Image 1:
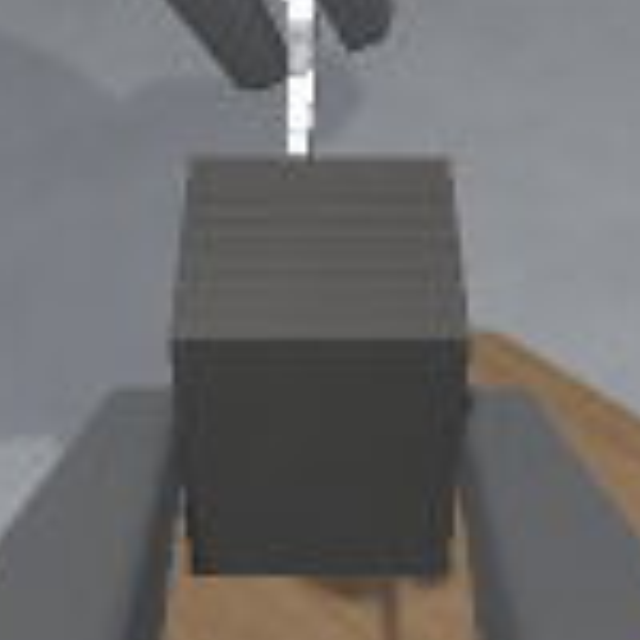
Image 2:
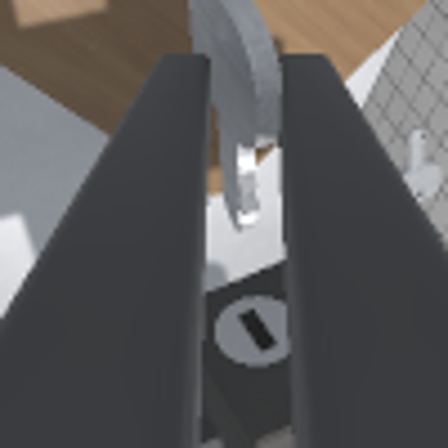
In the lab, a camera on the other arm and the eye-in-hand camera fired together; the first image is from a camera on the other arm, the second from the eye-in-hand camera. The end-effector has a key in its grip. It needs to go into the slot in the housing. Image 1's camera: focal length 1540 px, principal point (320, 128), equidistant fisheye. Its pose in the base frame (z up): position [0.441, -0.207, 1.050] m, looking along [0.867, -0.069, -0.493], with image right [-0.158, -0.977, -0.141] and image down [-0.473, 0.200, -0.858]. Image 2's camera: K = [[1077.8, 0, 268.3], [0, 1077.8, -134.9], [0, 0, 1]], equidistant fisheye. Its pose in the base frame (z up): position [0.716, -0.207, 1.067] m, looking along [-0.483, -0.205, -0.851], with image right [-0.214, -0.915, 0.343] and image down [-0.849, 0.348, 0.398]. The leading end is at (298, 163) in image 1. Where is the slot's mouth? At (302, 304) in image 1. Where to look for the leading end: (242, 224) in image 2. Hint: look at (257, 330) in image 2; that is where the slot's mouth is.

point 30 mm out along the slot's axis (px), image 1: (305, 138)
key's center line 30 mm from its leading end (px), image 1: (304, 34)
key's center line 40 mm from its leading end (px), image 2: (231, 12)
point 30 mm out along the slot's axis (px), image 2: (250, 214)
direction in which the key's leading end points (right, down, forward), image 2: [0.02, 0.87, 0.50]
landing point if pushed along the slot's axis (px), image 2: (249, 326)
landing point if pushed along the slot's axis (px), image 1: (295, 313)
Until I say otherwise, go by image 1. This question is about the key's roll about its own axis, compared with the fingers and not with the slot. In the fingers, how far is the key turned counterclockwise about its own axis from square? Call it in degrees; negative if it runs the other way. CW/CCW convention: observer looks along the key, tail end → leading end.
25
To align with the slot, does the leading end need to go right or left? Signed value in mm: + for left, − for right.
-0.7
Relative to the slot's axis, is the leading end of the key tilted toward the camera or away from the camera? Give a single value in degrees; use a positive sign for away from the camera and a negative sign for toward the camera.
-1
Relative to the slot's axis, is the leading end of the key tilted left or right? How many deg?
left, 1°
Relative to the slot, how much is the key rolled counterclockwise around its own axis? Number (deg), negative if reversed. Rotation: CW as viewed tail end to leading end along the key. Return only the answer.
-3
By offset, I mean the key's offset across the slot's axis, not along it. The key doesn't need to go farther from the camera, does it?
No, it doesn't.
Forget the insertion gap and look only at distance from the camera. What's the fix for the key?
Move it toward the camera.
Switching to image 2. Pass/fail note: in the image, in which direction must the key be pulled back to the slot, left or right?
Right
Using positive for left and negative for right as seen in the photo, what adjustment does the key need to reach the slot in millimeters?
-1.2 mm
